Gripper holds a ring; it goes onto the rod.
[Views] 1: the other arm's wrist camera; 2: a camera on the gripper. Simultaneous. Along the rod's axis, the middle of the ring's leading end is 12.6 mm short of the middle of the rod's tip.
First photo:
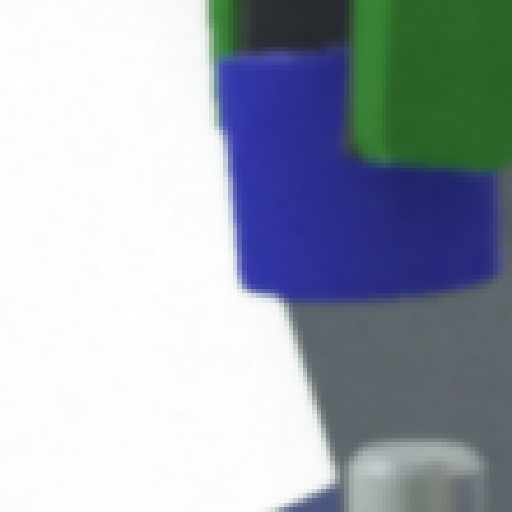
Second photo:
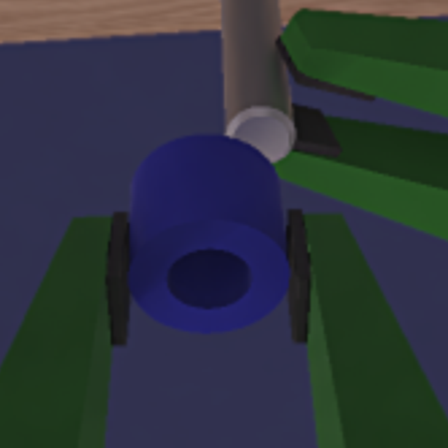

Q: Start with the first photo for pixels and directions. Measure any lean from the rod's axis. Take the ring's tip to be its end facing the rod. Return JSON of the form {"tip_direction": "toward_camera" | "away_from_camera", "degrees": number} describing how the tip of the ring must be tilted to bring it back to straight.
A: {"tip_direction": "toward_camera", "degrees": 3}

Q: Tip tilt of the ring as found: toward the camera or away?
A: As found, the tip is tilted 3° away from the camera.

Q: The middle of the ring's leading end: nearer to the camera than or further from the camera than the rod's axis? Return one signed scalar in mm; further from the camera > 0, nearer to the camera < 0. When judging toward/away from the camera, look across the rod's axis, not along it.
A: 8

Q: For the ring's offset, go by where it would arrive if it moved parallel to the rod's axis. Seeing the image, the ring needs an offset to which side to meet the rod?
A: The right

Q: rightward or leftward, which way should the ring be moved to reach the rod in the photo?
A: rightward

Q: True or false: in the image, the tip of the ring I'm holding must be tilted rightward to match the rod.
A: False

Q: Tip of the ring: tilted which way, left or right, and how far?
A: 3° to the right
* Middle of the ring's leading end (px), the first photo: (368, 281)
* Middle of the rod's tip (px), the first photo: (416, 451)
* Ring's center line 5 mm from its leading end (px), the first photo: (364, 217)
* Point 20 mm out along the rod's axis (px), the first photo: (416, 191)
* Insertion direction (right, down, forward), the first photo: [0.00, 0.95, 0.33]
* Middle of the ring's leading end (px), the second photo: (205, 192)
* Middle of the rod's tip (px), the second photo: (260, 140)
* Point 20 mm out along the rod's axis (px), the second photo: (267, 222)
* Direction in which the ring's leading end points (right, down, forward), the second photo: [-0.05, -0.74, 0.67]
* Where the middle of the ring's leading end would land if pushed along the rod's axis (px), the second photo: (205, 142)
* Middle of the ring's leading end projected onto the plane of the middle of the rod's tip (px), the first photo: (369, 434)

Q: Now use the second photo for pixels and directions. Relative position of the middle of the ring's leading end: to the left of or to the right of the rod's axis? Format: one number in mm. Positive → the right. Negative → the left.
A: -9

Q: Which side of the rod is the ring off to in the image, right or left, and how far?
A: Left, 9 mm
